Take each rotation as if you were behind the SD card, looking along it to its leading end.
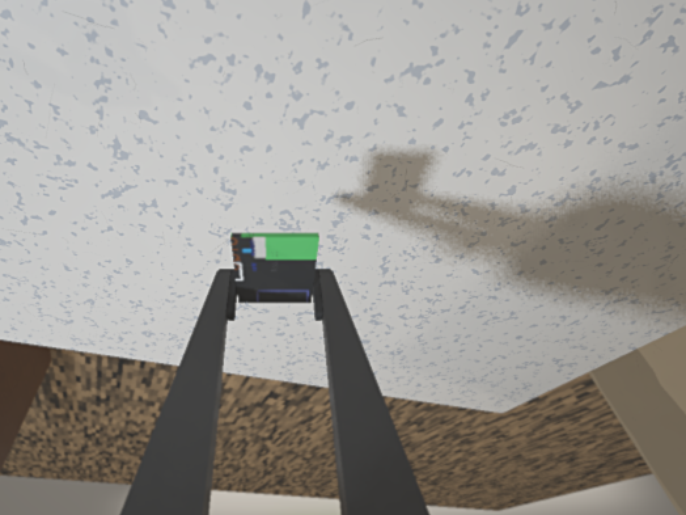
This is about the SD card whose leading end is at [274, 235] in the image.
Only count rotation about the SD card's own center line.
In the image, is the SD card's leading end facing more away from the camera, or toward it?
toward
